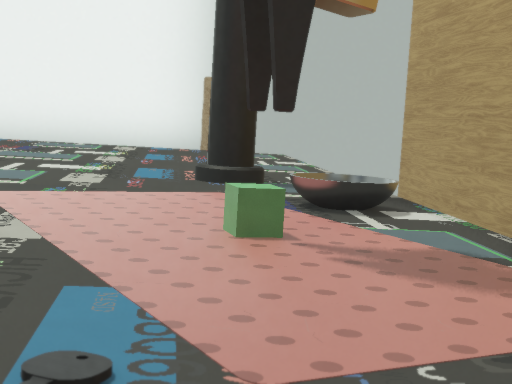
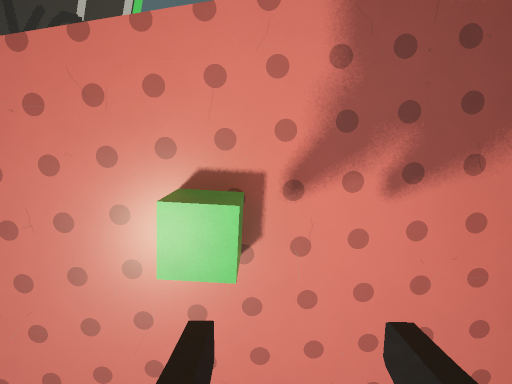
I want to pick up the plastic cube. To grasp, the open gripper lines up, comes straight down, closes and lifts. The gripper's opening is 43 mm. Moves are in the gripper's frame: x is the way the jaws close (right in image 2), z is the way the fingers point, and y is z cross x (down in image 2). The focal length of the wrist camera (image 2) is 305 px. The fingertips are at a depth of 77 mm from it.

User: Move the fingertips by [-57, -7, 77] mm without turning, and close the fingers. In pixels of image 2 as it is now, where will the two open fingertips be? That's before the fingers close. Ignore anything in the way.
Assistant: [124, 225] and [209, 225]

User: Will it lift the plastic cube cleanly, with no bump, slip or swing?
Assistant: No

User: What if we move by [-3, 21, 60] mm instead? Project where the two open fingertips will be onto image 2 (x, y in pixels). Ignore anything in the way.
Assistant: [228, 295] and [322, 295]

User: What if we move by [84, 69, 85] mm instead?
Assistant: [388, 354] and [465, 355]

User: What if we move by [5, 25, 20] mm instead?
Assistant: [241, 367] and [370, 369]
